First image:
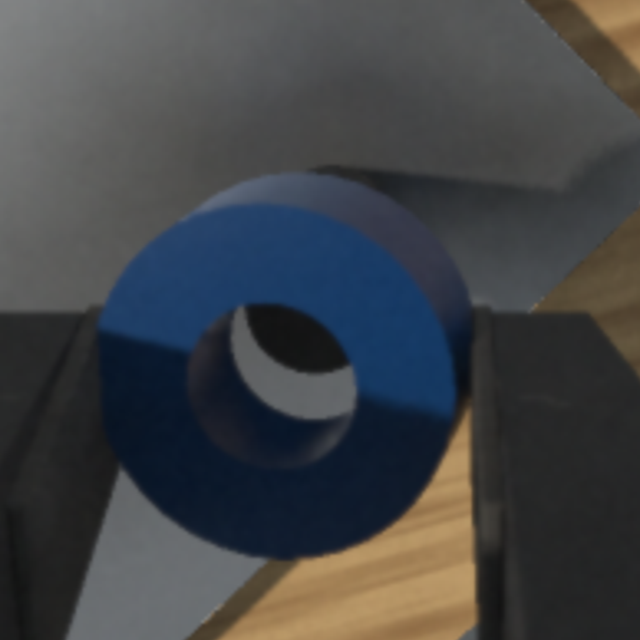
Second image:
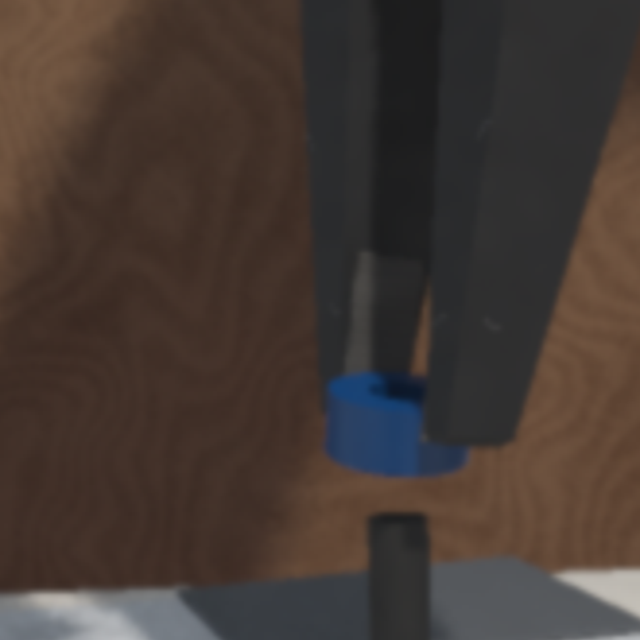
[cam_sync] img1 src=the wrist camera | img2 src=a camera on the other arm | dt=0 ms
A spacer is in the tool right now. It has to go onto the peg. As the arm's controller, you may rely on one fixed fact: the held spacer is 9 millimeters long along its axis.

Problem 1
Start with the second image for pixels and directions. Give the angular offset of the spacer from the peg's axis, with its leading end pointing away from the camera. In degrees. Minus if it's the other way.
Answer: 8
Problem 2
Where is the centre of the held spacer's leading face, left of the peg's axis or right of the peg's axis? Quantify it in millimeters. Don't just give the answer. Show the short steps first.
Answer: Leading end at (396, 455), peg at (398, 517)
Gap along the axis ≈ 8.8 mm
Pushed straight on, it lands at (397, 516)
Its miss has a component of 0.7 px left
Scale that way ≈ 6.95 px/mm
Offset = 0.7 / 6.95 = 0.1 mm
So: Left, 0.1 mm
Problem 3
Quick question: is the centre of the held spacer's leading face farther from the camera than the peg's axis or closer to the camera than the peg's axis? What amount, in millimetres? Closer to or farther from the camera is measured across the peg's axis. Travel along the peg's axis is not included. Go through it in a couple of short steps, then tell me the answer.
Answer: The second image: leading end at (396, 455), peg at (398, 517)
The first image: leading end at (309, 342), peg at (314, 306)
Let g be the gap along the axis, d the offset away from the second image's camera, and s the offset to the right in the second image
s ≈ -0.1 mm
In the second image it looks 8.7 mm out along the axis: 0.98 g + 0.19 d = 8.7
In the first image it looks 0.1 mm across the axis (right is positive): 0.95 d - 0.32 s = 0.1
Solving: g = 8.9 mm, d = 0.1 mm
So: Farther, 0.1 mm
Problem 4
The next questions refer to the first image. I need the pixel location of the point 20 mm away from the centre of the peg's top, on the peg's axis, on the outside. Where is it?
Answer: (295, 396)
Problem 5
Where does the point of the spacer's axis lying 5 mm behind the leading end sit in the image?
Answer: (289, 365)
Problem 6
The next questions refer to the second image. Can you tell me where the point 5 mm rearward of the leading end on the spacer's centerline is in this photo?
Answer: (399, 420)
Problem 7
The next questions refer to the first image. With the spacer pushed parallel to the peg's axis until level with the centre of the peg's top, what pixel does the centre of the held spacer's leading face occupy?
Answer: (316, 306)
